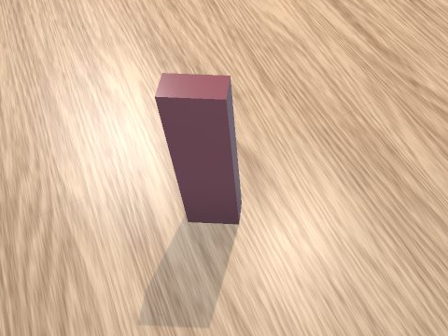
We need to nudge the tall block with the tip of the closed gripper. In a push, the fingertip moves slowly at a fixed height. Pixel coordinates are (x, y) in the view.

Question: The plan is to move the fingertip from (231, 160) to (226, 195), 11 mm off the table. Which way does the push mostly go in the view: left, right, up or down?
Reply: down

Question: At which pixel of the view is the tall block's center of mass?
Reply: (206, 159)

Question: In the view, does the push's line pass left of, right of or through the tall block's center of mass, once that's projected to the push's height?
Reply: Right of it

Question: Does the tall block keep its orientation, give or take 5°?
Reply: No
